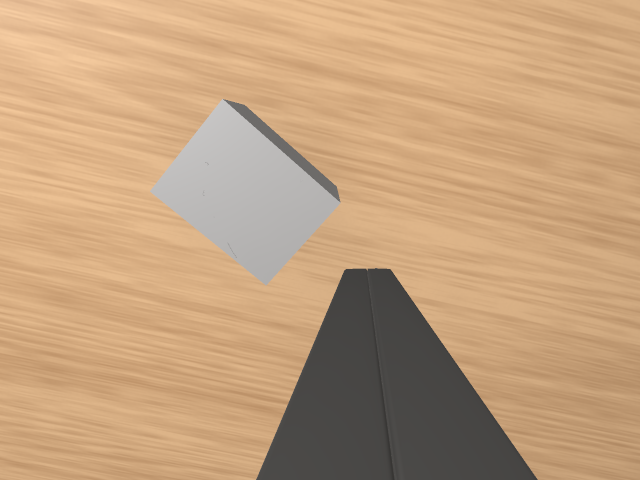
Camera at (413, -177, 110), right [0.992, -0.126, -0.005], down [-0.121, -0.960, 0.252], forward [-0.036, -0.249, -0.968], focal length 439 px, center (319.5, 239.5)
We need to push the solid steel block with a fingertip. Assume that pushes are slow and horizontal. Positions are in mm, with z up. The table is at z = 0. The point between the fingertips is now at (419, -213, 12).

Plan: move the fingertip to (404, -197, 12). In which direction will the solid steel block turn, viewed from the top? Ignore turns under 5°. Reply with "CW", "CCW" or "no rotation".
no rotation
